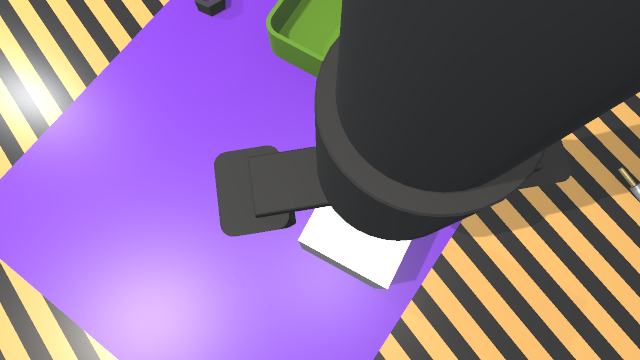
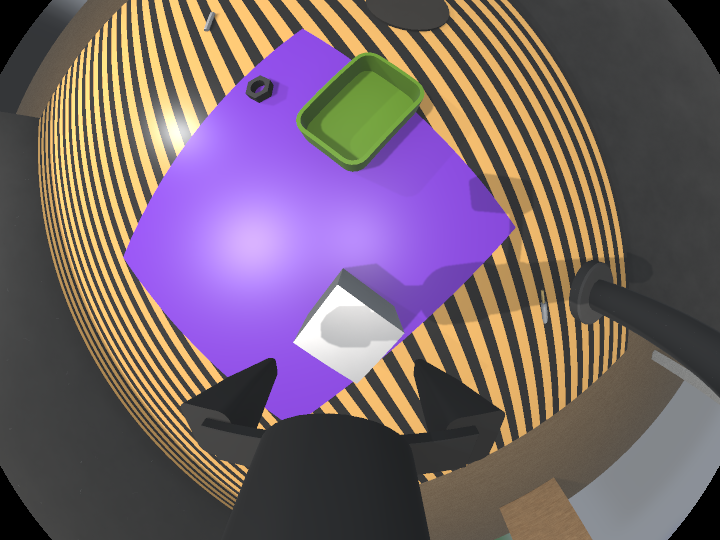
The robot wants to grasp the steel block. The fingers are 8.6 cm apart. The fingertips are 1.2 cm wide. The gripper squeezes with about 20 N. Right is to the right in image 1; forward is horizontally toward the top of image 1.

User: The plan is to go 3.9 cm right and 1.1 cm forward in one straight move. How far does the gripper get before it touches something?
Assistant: All the way
